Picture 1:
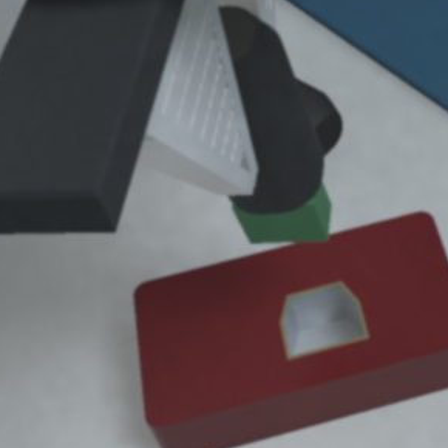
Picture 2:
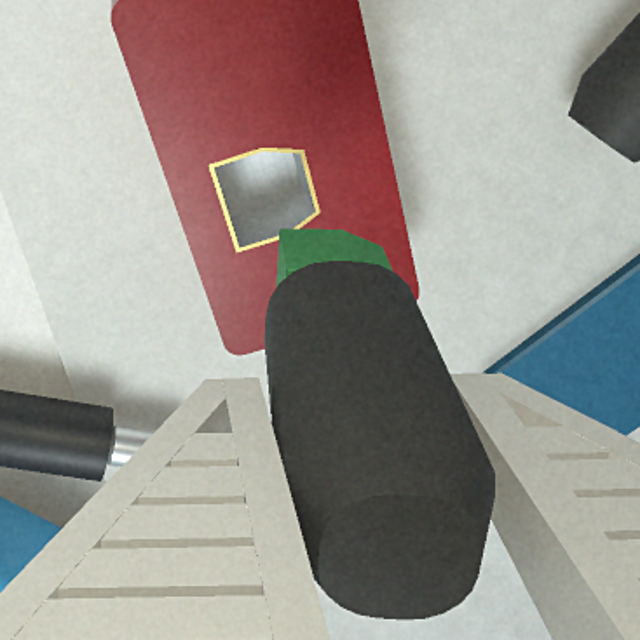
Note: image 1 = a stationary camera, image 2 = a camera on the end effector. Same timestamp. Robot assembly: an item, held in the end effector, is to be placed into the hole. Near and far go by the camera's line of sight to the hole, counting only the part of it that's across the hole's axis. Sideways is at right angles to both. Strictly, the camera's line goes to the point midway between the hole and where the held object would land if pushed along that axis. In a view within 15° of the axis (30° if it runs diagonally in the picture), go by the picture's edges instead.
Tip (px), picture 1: [293, 212]
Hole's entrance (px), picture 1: [321, 317]
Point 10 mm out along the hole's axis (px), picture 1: [314, 289]
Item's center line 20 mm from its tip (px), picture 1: [264, 149]
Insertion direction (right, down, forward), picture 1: [0.08, 0.69, 0.72]
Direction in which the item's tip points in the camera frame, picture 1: [0.15, 0.60, 0.79]
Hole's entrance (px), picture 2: [267, 196]
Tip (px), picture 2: [326, 280]
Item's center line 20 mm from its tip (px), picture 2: [347, 361]
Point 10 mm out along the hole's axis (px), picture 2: [277, 222]
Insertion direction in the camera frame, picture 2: [-0.01, -0.47, 0.88]
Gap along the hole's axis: 30.1 mm
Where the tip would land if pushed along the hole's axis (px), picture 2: [284, 188]
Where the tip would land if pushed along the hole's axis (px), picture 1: [316, 306]
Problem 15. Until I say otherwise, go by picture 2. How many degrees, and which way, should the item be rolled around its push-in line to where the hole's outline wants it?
18° counterclockwise.
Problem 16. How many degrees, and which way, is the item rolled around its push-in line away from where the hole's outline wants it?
18° clockwise.
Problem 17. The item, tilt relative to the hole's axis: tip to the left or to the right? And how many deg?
4° right
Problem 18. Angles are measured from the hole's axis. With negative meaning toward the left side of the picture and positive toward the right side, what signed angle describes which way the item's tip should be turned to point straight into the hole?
-4°
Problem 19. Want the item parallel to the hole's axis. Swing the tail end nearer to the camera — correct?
No
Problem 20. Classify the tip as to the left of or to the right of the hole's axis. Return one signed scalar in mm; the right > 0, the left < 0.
3.0
